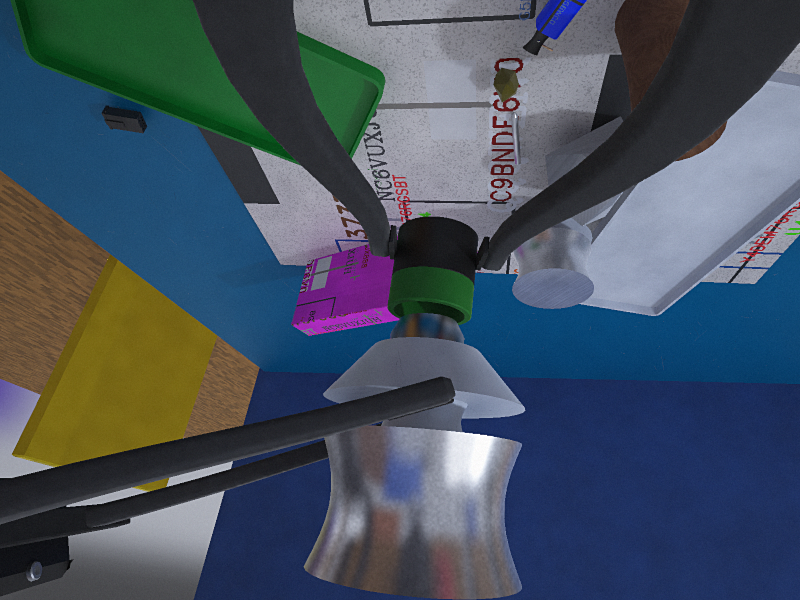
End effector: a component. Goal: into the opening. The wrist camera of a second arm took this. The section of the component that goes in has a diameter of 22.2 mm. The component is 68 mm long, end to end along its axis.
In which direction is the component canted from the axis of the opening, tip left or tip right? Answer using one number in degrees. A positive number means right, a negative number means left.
-3

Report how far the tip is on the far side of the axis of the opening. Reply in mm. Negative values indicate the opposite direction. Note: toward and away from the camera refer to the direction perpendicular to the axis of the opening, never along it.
-3.8

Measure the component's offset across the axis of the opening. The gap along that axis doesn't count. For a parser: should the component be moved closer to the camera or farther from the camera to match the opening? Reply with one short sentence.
It should be moved farther from the camera.

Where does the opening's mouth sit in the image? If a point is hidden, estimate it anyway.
(428, 313)

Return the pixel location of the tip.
(428, 322)

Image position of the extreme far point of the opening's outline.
(427, 324)

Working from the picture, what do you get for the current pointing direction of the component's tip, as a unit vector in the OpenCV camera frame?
[0.08, -0.94, 0.33]

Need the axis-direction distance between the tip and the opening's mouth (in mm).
3.9 mm

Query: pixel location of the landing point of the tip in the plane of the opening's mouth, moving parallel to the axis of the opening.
(429, 310)

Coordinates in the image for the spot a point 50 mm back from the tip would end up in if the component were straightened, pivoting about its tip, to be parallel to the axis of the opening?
(407, 496)
